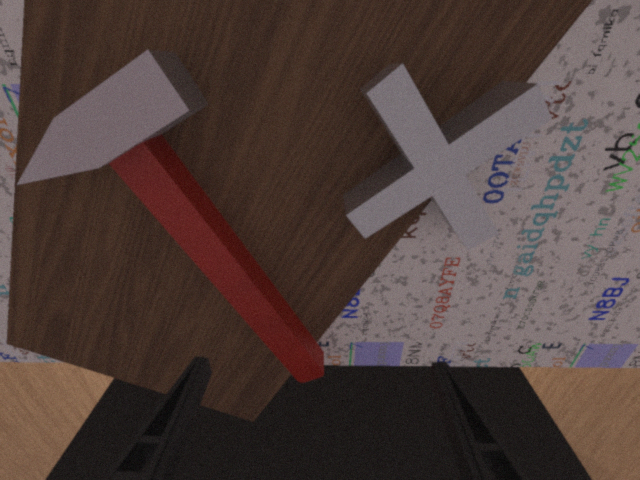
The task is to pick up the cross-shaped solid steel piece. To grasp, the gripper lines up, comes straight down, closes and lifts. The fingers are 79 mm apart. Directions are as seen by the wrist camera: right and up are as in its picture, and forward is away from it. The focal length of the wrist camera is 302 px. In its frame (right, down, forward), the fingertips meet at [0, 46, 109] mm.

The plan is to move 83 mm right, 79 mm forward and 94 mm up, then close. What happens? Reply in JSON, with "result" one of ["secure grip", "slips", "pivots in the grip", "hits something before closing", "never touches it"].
{"result": "secure grip"}
